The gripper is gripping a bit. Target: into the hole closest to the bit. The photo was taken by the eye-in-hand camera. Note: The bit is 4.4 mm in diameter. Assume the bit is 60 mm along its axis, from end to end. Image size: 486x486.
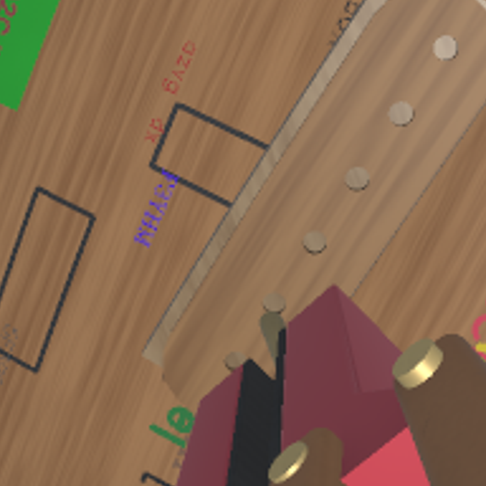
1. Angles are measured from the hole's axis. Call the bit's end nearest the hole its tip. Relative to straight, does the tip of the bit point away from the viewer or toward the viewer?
away
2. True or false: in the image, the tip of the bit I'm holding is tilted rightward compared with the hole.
False
